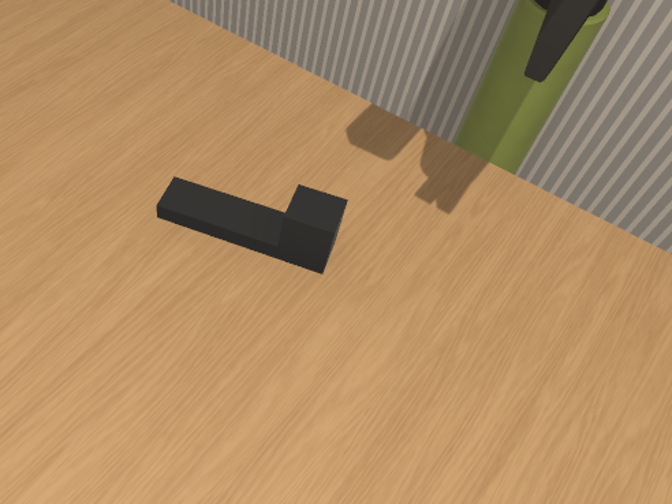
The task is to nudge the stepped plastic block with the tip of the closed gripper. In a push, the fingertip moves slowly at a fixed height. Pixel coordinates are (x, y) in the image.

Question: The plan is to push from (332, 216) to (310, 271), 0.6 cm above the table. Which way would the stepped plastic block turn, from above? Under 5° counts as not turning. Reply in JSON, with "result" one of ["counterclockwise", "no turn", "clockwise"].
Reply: {"result": "clockwise"}
